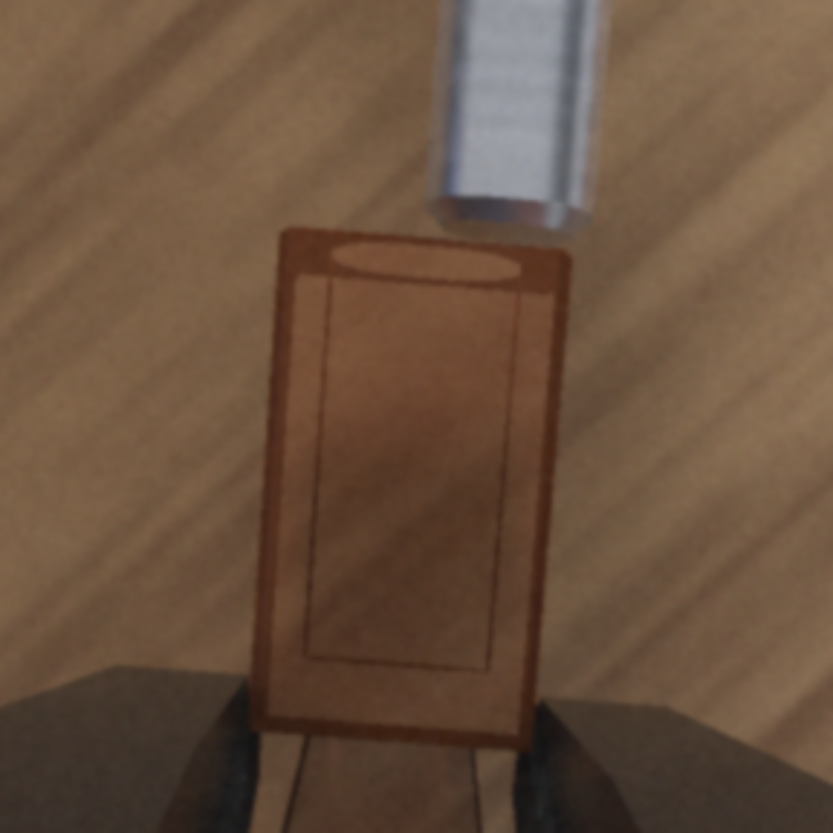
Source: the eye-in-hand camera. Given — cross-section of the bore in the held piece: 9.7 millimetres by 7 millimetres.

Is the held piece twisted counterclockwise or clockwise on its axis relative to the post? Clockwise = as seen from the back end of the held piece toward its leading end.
Counterclockwise
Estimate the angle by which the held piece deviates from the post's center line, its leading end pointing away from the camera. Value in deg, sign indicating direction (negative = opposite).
0
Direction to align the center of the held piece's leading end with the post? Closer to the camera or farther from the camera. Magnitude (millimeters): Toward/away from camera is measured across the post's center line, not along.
Farther, 4.3 mm
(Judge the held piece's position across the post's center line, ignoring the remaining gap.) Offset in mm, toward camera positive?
4.3 mm
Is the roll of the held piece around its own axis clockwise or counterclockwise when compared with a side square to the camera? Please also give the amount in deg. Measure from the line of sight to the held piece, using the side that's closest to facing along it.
Counterclockwise, 1°
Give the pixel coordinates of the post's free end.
(507, 233)
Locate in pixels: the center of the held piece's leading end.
(426, 262)
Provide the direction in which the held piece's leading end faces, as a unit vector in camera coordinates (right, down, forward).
[0.08, -0.99, -0.10]
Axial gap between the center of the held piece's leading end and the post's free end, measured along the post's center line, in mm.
2.8 mm
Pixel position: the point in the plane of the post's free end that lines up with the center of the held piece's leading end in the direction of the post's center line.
(430, 206)
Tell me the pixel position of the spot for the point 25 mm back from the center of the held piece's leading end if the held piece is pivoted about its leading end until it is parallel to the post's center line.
(389, 755)
